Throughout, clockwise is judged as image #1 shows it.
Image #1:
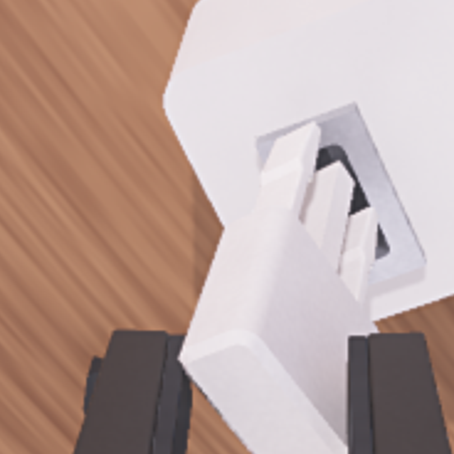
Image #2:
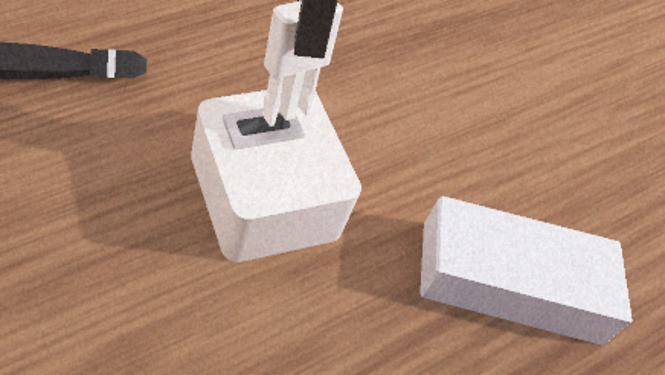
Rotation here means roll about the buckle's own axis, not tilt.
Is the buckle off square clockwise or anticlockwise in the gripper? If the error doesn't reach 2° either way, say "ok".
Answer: Anticlockwise
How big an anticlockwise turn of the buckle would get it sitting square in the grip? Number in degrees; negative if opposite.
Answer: -32
